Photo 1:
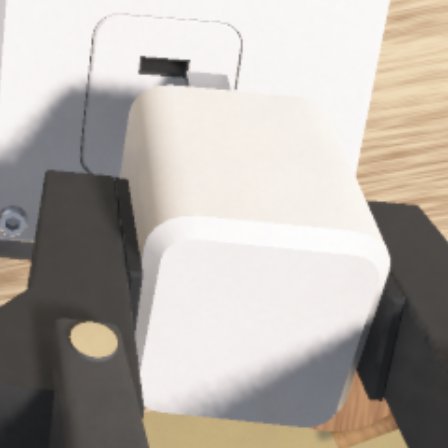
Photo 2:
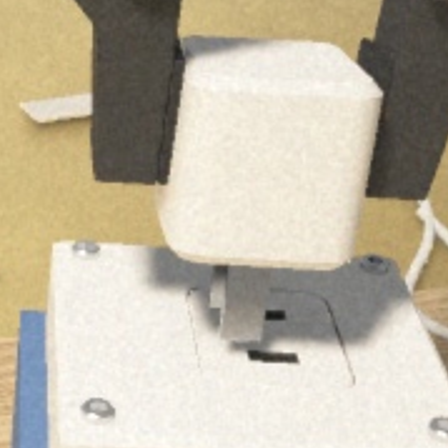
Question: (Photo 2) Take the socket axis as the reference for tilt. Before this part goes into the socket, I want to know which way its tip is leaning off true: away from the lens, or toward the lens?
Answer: Toward the lens
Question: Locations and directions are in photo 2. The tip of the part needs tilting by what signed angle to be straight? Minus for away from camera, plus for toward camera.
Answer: -9.3°
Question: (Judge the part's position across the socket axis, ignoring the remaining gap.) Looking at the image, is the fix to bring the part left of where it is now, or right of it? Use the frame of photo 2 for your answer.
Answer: The fix is to bring it right.
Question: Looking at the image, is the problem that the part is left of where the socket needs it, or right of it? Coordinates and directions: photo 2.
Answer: It's left of it.
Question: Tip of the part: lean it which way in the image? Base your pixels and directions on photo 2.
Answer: Left
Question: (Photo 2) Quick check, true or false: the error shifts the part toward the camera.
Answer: True
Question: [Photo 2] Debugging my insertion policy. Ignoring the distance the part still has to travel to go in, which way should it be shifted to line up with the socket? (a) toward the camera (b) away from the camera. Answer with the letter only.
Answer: b
